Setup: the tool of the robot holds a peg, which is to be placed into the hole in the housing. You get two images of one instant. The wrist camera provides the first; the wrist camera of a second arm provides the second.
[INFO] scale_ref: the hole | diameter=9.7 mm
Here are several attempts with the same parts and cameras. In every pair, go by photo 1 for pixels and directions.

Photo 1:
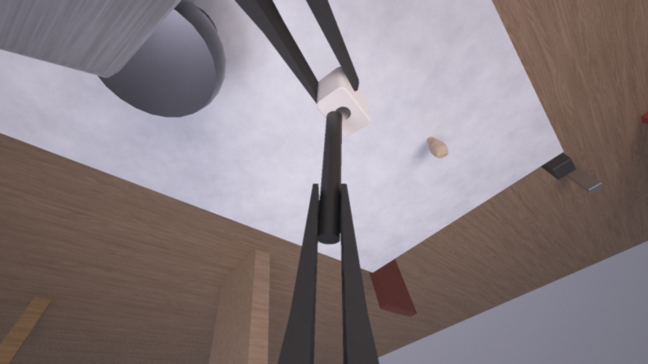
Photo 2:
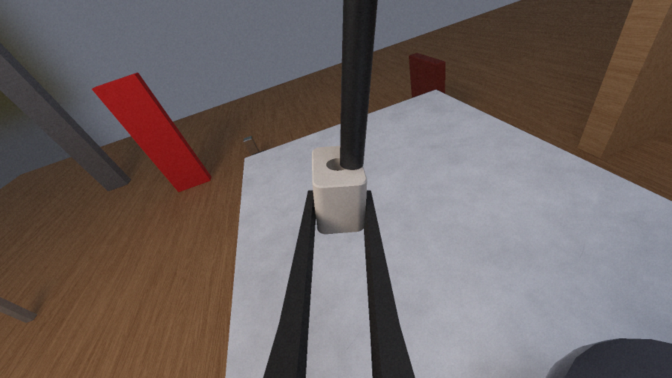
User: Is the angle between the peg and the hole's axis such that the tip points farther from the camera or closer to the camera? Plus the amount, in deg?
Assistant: 1° closer

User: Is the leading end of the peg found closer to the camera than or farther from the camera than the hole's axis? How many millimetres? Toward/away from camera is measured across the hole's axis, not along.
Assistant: 1.9 mm farther

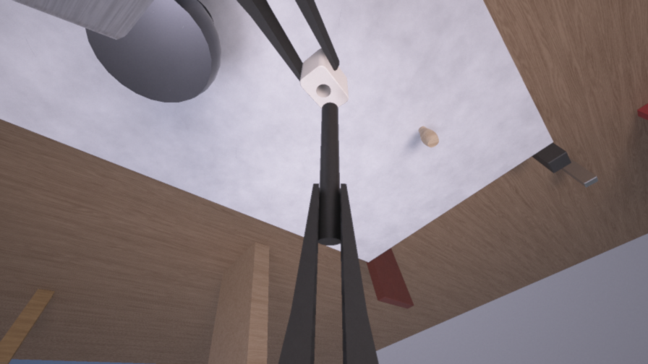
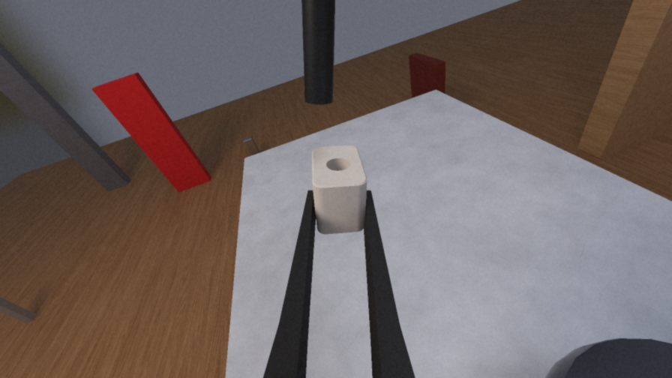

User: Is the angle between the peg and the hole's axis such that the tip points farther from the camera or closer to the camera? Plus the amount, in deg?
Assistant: 6° closer

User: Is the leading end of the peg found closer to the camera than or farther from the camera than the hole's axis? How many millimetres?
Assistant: 4.3 mm closer
